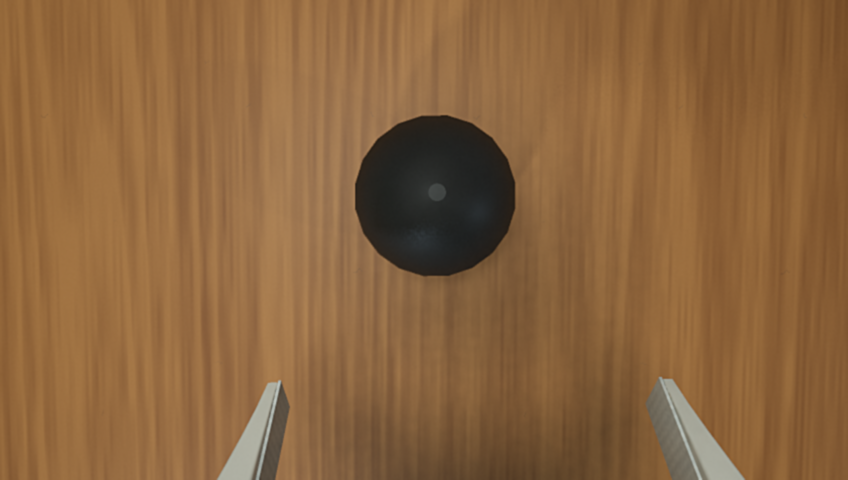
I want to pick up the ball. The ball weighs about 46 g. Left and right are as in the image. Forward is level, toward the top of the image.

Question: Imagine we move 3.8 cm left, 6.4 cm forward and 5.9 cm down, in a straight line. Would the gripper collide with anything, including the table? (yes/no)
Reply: yes

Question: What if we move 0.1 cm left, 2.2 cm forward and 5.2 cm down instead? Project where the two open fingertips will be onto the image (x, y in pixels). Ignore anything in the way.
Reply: (324, 276) and (582, 273)

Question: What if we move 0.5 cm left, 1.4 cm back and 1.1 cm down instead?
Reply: (278, 434) and (613, 431)

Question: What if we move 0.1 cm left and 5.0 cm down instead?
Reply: (322, 342) and (581, 340)

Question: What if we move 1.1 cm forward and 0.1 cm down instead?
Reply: (286, 346) and (650, 343)

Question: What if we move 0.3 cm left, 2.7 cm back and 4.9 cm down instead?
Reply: (316, 425) and (576, 423)

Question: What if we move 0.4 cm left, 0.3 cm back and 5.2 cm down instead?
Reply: (316, 349) and (571, 346)

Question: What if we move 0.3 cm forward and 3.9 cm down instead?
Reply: (319, 342) and (596, 339)
